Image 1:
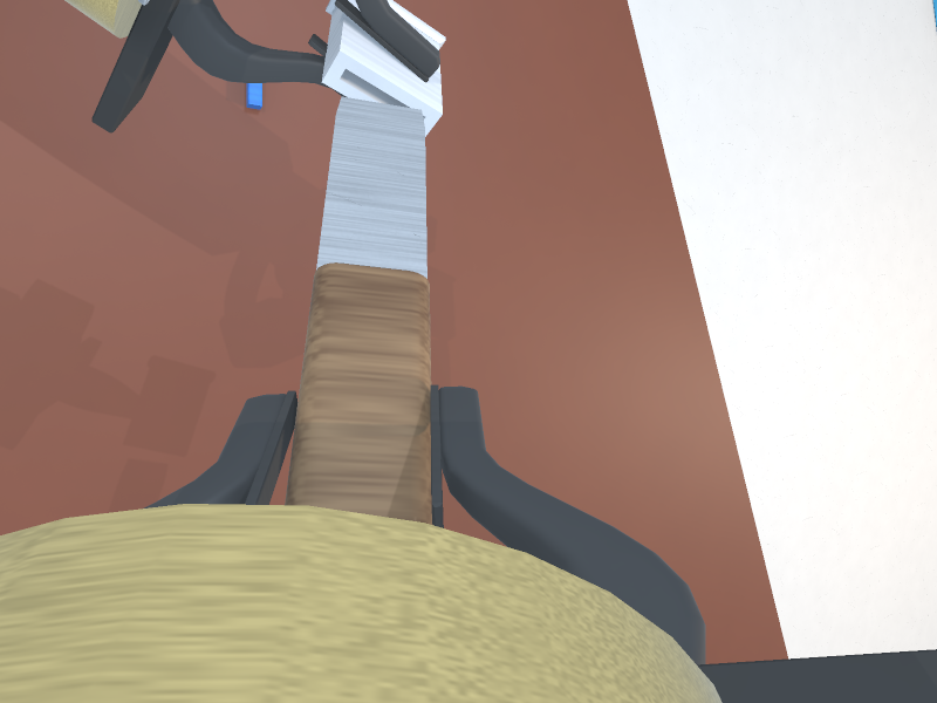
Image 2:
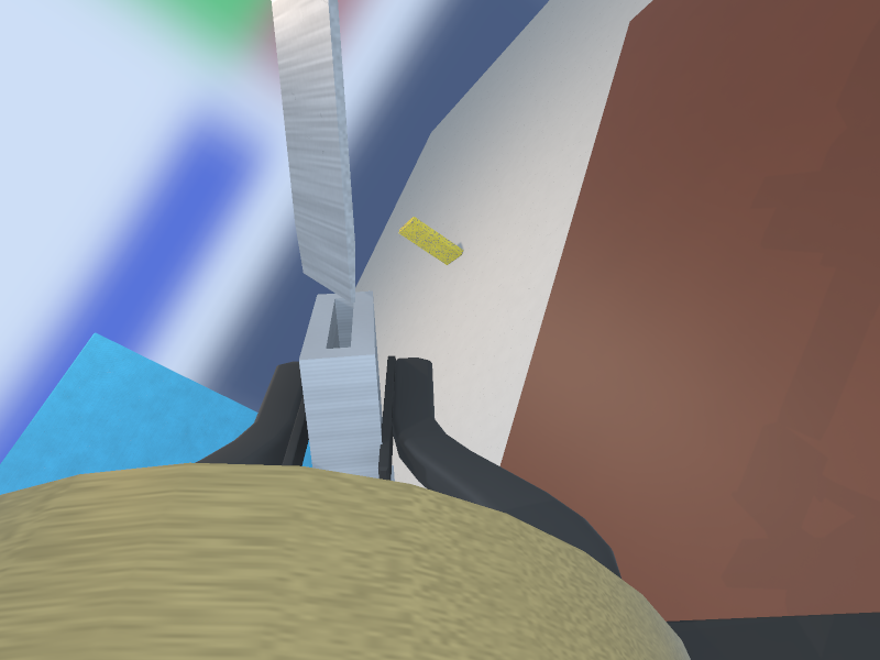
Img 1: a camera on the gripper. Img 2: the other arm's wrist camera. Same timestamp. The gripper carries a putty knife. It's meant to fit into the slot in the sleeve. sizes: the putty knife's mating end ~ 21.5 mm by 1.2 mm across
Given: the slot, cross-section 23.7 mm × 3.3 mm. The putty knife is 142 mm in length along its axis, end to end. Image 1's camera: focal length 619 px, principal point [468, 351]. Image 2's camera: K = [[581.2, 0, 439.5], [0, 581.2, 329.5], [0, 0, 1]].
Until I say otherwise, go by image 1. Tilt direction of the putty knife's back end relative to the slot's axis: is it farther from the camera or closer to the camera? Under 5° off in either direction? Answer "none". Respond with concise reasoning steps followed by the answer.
Tip at [382, 104]
50 mm back along its center line: [374, 247]
If it were straight, that would be at [375, 245]
The difference has a component of 2.2 px farther from the camera
At about 3.58 px/mm, that's 2.2 / 3.58 = 0.6 mm
Its back end leans asin(0.6 / 50) = 1° that way, so its tip points closer to the camera
Final answer: none
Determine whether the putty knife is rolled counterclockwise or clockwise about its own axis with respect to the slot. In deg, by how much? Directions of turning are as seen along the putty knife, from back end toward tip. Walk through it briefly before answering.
Across its tip, its midline runs from [342, 97] to [420, 110]
Matched to the slot, that would run from [347, 83] to [414, 123]
So it's rolled about 24° counterclockwise
Final answer: 24° counterclockwise
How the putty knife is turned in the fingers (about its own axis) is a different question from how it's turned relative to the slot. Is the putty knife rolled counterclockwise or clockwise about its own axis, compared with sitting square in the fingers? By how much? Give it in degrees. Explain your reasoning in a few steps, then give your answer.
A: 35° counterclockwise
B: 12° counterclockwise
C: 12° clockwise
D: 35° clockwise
Across its tip, its midline runs from [342, 97] to [420, 110]
Square in the fingers, that would run from [342, 104] to [420, 103]
So it's rolled about 12° clockwise
Final answer: C
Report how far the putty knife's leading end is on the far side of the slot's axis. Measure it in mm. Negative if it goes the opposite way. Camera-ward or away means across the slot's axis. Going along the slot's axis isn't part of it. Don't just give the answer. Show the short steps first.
Image 1: tip at [382, 104], slot at [383, 98]
Image 2: tip at [326, 286], slot at [341, 319]
Let g be the gap along the axis, d the offset away from image 1's camera, and s the offset to the right in image 1
s ≈ -0.4 mm
In image 1 it looks 1.3 mm out along the axis: 0.53 g + 0.85 d = 1.3
In image 2 it looks 5.2 mm out along the axis: 0.95 g + 0.13 d + 0.29 s = 5.2
Solving: g = 5.9 mm, d = -2.1 mm
Final answer: -2.1
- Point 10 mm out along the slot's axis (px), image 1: [382, 121]
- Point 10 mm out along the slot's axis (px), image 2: [335, 256]
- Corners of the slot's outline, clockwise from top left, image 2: [334, 298], [354, 297], [350, 347], [325, 348]
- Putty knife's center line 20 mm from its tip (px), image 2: [314, 145]
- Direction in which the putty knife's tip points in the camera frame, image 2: [0.02, 0.94, 0.34]
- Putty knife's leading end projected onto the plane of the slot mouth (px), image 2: [330, 323]
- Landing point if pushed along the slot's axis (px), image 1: [382, 91]
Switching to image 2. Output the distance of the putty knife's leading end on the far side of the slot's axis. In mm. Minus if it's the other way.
-1.2
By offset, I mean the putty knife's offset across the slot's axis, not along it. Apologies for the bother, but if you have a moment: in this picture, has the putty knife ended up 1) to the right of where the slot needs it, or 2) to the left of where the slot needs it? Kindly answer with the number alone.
2
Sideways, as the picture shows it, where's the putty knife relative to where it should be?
Too far left
